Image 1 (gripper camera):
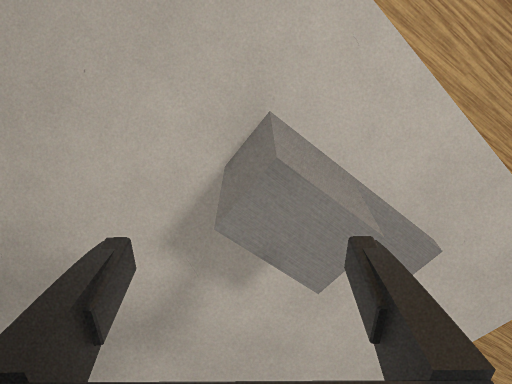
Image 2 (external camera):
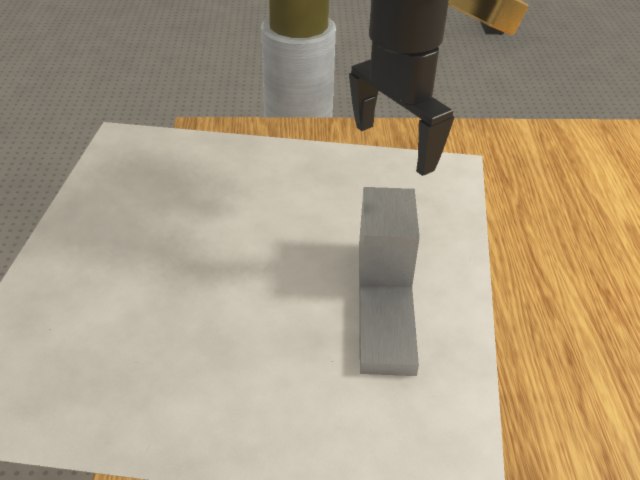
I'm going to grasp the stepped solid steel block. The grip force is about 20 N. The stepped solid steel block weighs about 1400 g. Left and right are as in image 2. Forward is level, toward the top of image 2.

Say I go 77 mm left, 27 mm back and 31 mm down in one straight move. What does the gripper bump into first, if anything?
Nothing
